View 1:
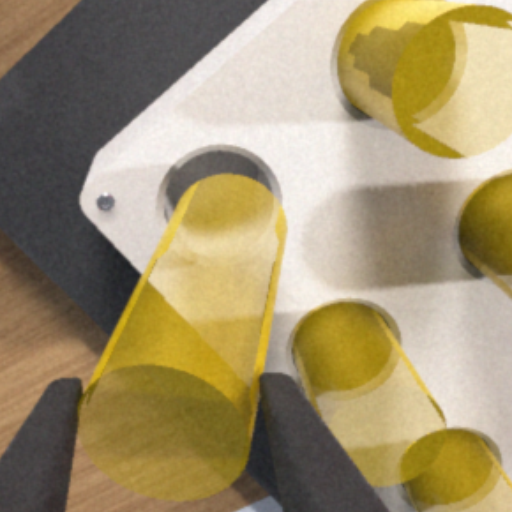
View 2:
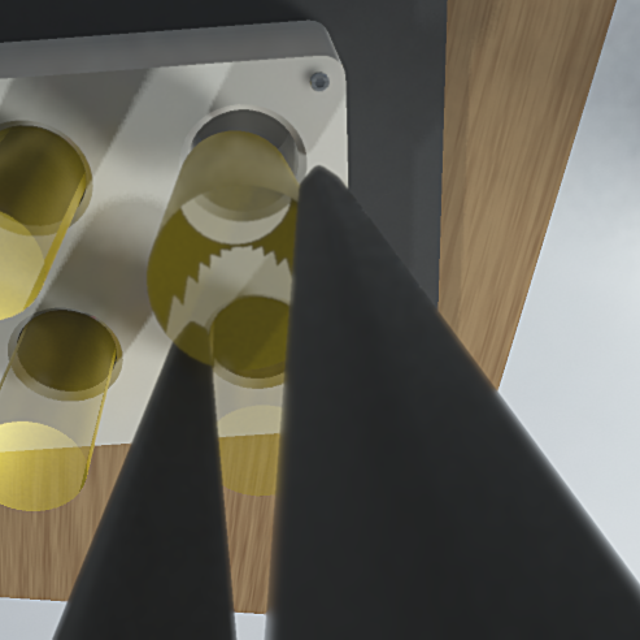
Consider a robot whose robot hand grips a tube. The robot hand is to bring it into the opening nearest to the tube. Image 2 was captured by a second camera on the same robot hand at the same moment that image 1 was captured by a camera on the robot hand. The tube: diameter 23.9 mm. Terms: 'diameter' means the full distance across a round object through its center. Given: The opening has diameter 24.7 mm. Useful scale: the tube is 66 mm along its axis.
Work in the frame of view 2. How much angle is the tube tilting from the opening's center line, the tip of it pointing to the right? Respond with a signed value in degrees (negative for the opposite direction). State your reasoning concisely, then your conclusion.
Tip at x=235, y=187
50 mm back along its center line: x=240, y=247
If it were straight, that would be at x=232, y=328
The difference has a component of 7.2 px to the right
At about 6.78 px/mm, that's 7.2 / 6.78 = 1.1 mm
Its tail end leans asin(1.1 / 50) = 1° that way, so its tip points to the left
Answer: -1
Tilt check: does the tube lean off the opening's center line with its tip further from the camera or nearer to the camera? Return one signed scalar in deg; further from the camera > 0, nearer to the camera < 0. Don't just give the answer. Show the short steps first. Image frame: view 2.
If it were straight, the tube would be seen about 25° from end-on
It's seen about 10° from end-on
Its tail end leans 25 - 10 = 15° nearer to the camera, so its tip points further from the camera
Answer: 15
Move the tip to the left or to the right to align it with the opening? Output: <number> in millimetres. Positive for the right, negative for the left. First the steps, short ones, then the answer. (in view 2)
Tip at x=235, y=187, opening at x=243, y=165
Gap along the axis ≈ 9.9 mm
Pushed straight in, it lands at x=235, y=168
Its miss has a component of 8.1 px to the left
Scale that way ≈ 4.53 px/mm
Offset = 8.1 / 4.53 = 1.8 mm
Answer: 1.8
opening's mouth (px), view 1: x=219, y=207
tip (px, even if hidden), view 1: x=230, y=225
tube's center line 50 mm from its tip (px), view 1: x=184, y=366
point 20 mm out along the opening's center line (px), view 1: x=226, y=237
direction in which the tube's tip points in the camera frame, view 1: [0.20, -0.51, 0.83]
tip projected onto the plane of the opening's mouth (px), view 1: x=226, y=212
